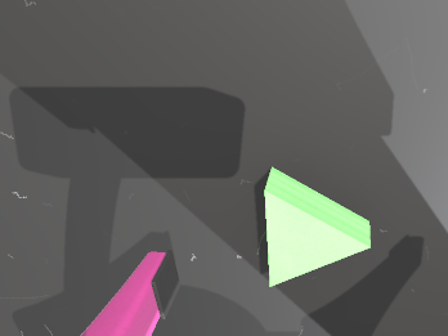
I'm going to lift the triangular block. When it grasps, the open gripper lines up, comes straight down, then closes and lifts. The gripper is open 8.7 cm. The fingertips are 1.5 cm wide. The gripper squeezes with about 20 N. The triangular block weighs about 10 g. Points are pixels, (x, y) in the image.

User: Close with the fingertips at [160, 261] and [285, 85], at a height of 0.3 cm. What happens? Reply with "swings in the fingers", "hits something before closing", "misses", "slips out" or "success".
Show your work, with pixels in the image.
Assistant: Way in: clear.
Between the pads: nothing. They close 0.5 cm to the side of it.
Answer: misses
